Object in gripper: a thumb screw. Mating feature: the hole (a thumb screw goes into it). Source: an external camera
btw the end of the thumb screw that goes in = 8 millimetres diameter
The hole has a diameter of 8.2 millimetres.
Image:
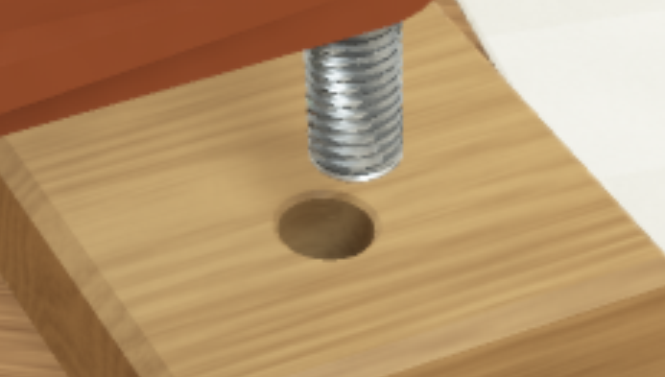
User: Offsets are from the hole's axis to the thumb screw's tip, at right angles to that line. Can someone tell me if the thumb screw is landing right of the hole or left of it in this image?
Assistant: It's landing right of it.
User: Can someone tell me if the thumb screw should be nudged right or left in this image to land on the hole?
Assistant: It should be nudged left.
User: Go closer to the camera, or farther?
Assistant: Farther.
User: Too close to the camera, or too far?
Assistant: Too close.
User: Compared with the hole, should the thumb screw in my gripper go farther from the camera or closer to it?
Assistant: It should go farther from the camera.
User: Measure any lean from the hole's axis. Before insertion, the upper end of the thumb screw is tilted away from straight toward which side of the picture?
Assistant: Left
